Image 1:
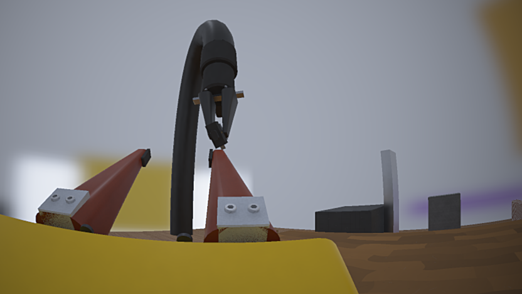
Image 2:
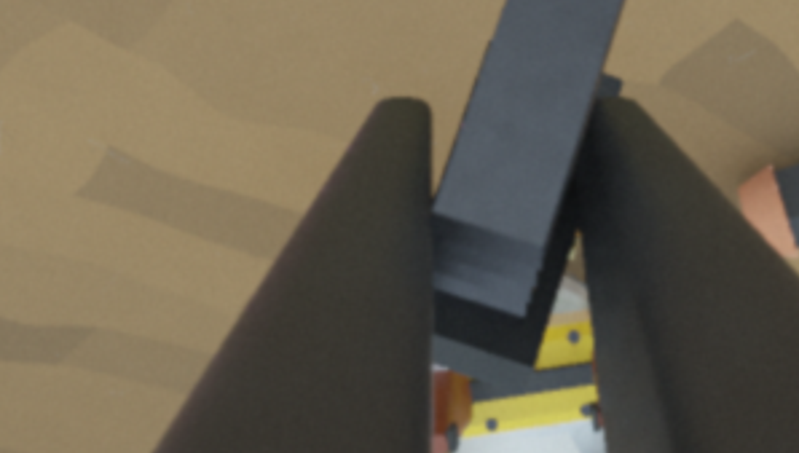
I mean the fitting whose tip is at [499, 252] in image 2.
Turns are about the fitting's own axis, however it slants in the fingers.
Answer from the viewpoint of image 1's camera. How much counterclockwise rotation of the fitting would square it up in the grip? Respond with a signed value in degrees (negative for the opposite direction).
-19
